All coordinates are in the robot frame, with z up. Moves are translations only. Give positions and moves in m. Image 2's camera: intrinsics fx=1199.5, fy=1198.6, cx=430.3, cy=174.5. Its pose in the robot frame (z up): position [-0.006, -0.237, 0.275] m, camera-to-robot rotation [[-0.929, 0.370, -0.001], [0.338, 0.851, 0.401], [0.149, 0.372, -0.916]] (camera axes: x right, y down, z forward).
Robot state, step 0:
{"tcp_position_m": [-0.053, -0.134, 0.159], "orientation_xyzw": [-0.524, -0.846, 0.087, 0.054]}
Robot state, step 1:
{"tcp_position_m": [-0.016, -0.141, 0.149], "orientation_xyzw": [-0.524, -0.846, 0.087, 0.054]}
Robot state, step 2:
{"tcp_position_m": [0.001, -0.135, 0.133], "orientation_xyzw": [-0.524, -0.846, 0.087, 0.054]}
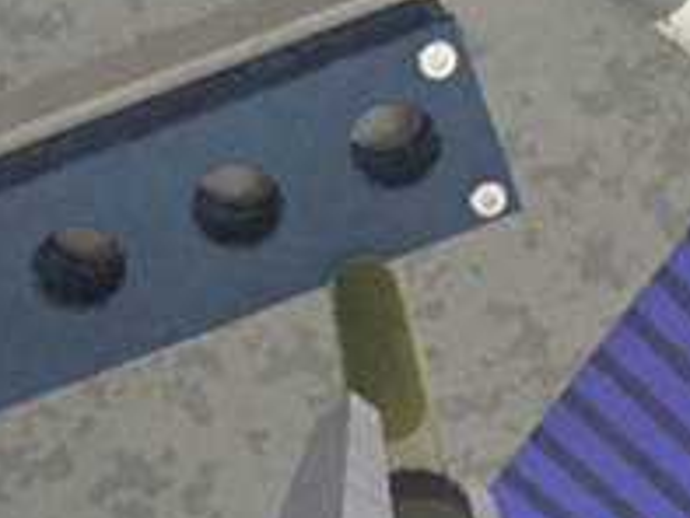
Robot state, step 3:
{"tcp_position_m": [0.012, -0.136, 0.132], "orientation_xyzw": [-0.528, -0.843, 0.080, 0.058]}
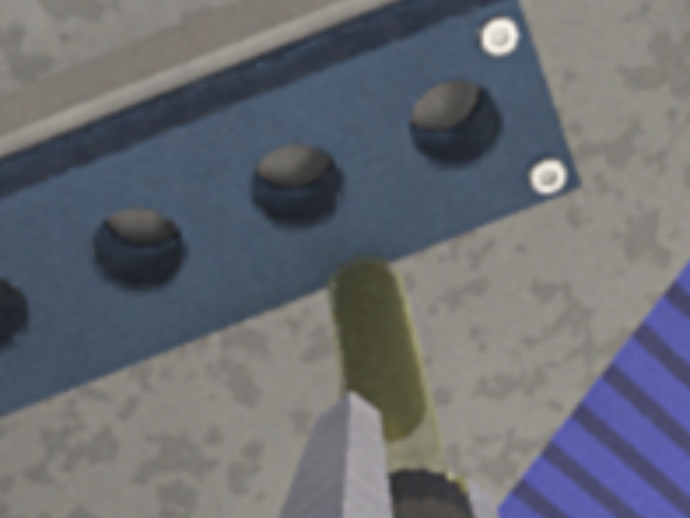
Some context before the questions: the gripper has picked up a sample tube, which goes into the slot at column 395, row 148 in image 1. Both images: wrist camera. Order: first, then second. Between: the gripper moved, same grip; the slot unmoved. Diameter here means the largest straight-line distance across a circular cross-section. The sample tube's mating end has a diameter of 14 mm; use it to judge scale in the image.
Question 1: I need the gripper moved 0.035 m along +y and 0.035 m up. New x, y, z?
[0.012, -0.101, 0.167]
